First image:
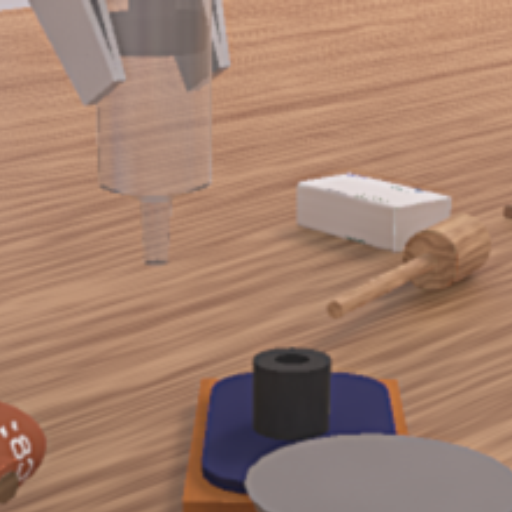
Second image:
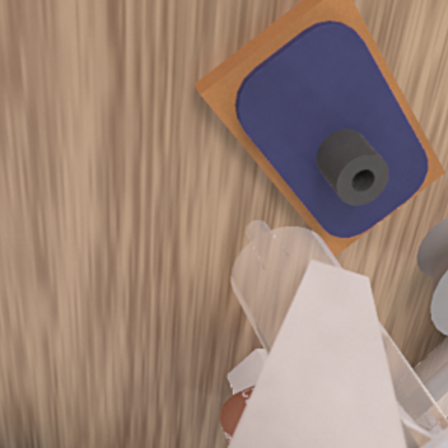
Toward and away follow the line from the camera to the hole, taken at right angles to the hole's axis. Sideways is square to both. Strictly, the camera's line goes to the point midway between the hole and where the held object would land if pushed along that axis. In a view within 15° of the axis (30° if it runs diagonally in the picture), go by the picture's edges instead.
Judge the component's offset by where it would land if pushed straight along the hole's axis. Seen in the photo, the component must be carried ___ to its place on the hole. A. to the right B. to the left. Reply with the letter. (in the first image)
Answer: A
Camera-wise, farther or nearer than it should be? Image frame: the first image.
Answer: Farther
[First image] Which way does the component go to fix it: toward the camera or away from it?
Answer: Toward the camera, 19 mm.
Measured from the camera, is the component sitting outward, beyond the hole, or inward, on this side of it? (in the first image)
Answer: Outward
